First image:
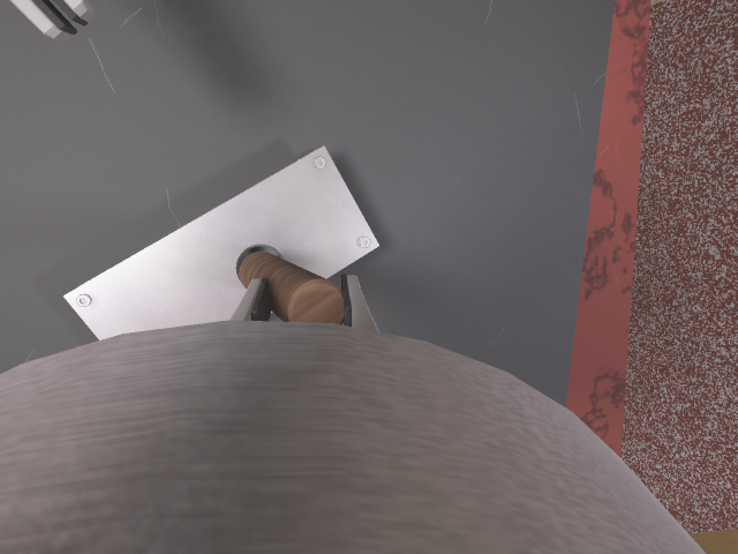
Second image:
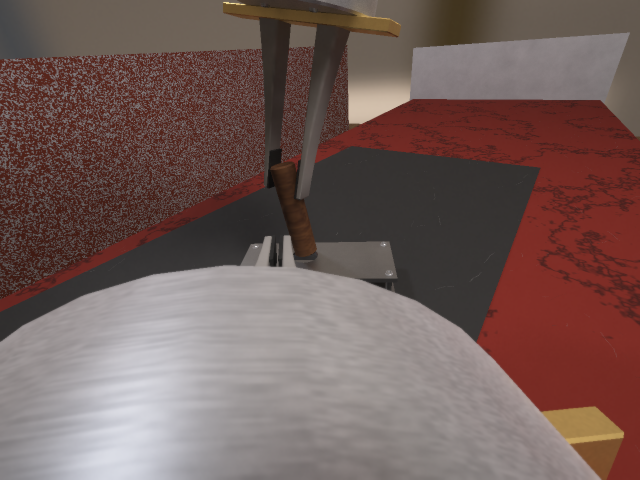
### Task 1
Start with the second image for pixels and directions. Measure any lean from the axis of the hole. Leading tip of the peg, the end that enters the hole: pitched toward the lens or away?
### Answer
Toward the lens

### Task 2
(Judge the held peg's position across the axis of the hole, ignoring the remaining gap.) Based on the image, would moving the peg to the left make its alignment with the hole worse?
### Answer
No

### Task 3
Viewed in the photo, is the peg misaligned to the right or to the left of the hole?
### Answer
Right

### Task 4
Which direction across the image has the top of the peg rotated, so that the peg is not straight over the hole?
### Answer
Left

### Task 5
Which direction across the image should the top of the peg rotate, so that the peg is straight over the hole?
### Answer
Right

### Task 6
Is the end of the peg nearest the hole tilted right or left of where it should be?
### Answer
right
